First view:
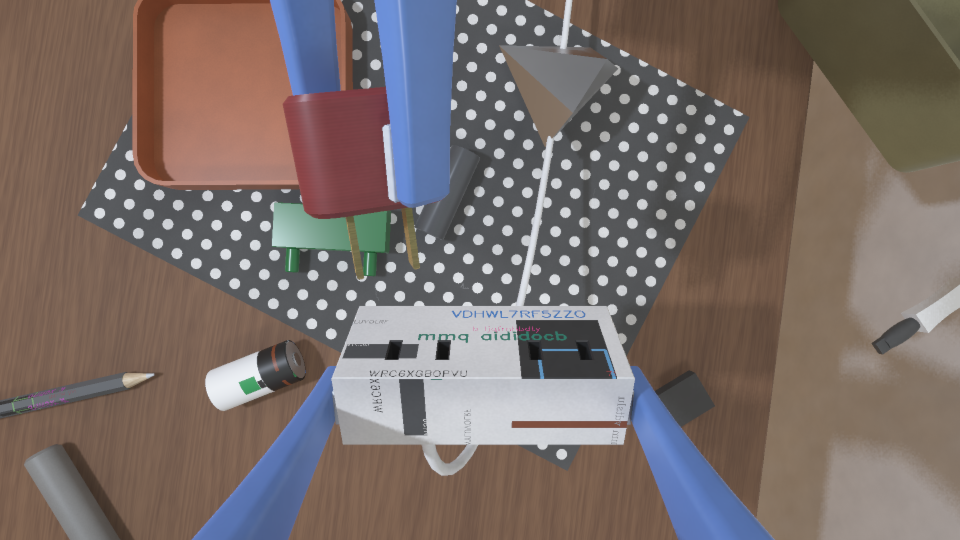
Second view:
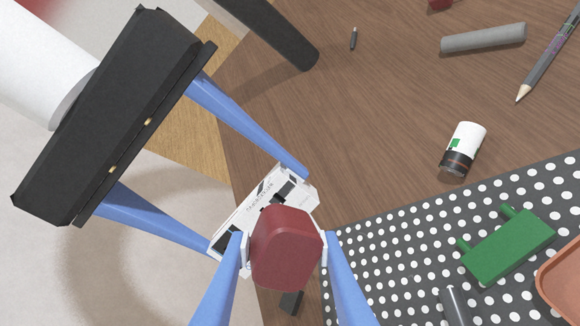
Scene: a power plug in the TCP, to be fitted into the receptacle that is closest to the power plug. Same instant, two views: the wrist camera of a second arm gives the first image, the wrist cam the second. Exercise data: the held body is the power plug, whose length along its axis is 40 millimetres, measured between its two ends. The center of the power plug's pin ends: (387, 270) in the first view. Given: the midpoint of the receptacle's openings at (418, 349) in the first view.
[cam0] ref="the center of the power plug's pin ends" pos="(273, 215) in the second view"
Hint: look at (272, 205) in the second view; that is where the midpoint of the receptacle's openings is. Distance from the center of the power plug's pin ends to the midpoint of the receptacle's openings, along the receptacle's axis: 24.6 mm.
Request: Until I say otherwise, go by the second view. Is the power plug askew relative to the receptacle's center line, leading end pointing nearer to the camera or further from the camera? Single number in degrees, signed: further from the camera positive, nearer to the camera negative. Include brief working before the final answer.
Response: Leading end at (273, 215)
30 mm back along its center line: (284, 249)
If it were straight, that would be at (271, 247)
The difference has a component of 1.5 px further from the camera
At about 1.97 px/mm, that's 1.5 / 1.97 = 0.8 mm
Its back end leans asin(0.8 / 30) = 2° that way, so its leading end points nearer to the camera
Final answer: -2
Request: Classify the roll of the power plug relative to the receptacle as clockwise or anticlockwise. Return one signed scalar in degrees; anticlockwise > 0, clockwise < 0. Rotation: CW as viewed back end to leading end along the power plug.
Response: 18
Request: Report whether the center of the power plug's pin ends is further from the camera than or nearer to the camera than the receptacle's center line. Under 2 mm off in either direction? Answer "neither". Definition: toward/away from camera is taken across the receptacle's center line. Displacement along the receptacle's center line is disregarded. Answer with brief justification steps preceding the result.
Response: The second view: leading end at (273, 215), receptacle at (272, 205)
The first view: leading end at (387, 270), receptacle at (418, 349)
Let g be the gap along the axis, d the offset away from the second view's camera, and s the offset to the right in the second view
s ≈ 1.1 mm
In the second view it looks 5.3 mm out along the axis: 0.44 g + 0.9 d - 0.01 s = 5.3
In the first view it looks 18.6 mm out along the axis: 0.8 g + 0.28 d + 0.54 s = 18.6
Solving: g = 24.7 mm, d = -6.2 mm
Final answer: Nearer
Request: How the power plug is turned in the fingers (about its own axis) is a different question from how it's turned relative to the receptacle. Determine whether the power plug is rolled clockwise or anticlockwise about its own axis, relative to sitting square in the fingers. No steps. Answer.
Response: Clockwise
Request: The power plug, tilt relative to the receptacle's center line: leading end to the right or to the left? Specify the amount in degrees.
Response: Left, 11°
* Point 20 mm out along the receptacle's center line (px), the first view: (413, 282)
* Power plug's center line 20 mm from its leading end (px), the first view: (373, 184)
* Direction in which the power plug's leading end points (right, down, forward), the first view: [0.09, 0.95, 0.31]
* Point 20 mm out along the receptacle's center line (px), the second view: (271, 221)
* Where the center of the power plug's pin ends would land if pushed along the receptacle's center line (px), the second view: (275, 196)
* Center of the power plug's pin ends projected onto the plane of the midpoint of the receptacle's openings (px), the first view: (395, 356)
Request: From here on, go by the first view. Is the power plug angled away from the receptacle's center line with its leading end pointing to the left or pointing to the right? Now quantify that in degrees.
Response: Right, 3°
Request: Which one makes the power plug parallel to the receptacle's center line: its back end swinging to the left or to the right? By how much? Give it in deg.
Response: Right, 3°
